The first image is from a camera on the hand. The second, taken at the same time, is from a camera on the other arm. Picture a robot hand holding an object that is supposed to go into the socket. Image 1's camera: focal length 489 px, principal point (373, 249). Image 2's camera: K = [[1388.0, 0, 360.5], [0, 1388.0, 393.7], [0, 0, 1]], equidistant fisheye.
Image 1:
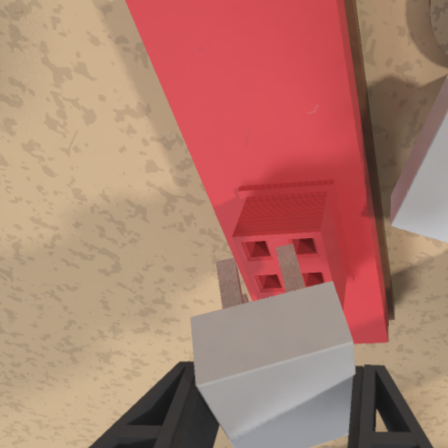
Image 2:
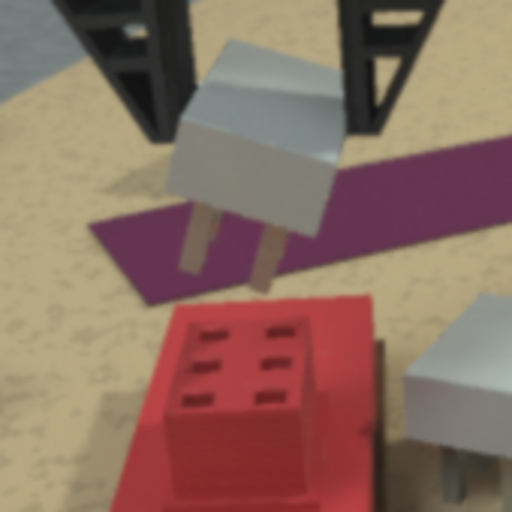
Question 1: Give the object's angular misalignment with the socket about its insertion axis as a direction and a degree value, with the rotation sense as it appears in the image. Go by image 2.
clockwise 5 deg

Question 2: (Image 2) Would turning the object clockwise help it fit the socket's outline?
No.

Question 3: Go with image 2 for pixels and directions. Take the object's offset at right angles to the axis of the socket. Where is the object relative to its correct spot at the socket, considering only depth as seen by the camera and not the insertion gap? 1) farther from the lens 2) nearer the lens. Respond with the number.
1

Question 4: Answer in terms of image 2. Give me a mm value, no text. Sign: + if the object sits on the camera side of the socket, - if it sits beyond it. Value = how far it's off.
-13.6

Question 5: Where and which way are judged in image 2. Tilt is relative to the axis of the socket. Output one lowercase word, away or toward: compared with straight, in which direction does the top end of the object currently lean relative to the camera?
toward

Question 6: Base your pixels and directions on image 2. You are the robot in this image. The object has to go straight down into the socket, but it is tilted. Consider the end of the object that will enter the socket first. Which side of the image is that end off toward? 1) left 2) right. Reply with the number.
1

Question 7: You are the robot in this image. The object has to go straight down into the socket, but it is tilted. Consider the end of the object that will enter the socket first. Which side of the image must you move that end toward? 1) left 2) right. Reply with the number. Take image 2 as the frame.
2

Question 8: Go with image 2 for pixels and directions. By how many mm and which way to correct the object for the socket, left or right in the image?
2.1 mm left

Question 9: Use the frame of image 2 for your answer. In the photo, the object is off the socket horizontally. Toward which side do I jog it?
The left side
